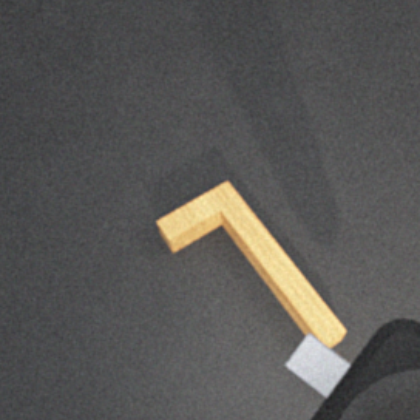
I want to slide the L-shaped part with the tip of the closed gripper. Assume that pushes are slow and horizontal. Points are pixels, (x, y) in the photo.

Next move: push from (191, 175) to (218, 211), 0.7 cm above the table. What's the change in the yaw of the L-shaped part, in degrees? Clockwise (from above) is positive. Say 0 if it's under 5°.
0
